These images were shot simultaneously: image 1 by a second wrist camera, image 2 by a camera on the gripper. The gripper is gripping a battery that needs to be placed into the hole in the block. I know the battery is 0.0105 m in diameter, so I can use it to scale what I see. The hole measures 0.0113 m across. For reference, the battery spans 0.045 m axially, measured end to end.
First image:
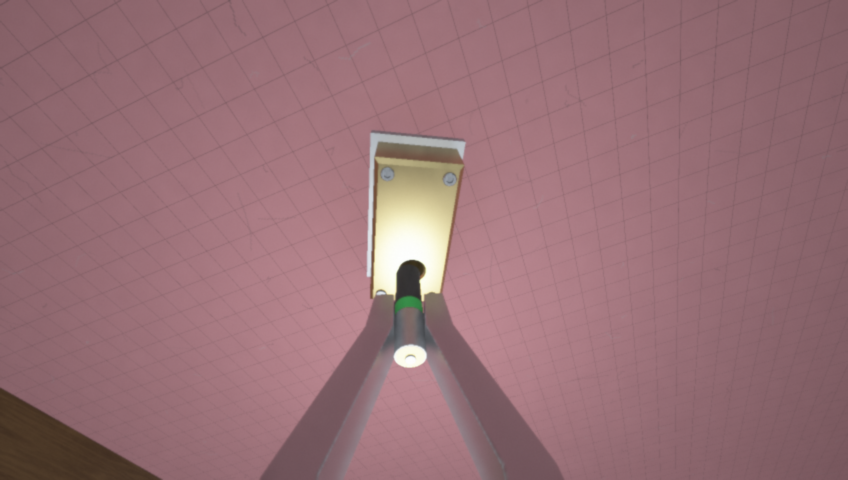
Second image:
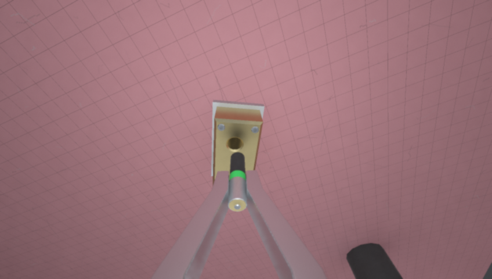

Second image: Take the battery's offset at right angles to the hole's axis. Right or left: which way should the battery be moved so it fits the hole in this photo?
left

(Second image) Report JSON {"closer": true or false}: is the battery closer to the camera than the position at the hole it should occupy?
{"closer": false}

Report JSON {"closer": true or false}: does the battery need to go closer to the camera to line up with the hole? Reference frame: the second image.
{"closer": true}
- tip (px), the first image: (407, 273)
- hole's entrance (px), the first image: (412, 270)
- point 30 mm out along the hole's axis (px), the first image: (413, 317)
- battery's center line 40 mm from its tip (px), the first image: (410, 347)
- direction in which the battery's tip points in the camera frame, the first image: [-0.06, -0.52, 0.85]
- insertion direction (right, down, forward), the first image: [-0.05, -0.52, 0.85]
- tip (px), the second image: (237, 157)
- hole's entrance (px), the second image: (234, 144)
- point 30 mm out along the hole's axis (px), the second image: (234, 169)
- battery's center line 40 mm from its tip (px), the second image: (237, 199)
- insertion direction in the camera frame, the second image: [-0.05, -0.52, 0.85]
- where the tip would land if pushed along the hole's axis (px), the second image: (237, 150)
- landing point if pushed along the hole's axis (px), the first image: (407, 261)
